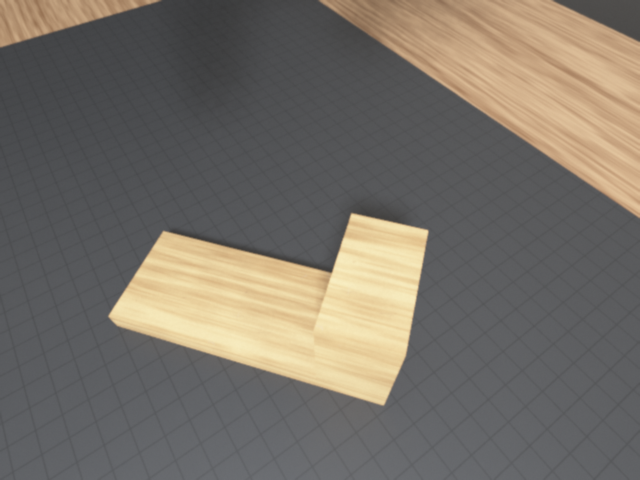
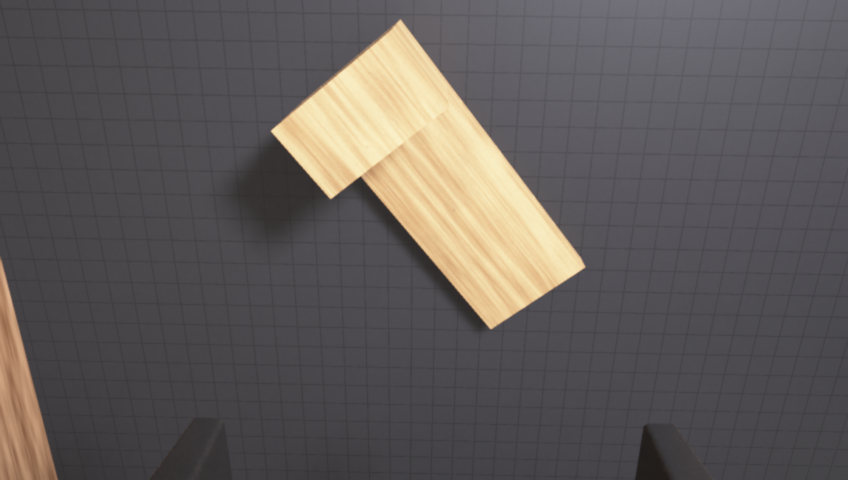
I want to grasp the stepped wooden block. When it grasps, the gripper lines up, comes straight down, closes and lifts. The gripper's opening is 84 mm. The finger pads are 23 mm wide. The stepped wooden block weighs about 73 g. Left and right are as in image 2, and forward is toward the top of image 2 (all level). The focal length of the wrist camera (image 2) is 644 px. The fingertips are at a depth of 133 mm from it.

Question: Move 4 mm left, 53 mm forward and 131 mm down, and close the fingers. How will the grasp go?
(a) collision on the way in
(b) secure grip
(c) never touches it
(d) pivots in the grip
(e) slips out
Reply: a

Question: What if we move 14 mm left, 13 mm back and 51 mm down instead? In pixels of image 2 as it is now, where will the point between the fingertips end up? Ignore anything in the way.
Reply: [385, 376]

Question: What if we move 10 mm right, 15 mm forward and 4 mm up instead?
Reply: [485, 418]

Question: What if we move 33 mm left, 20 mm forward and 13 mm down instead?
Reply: [278, 350]
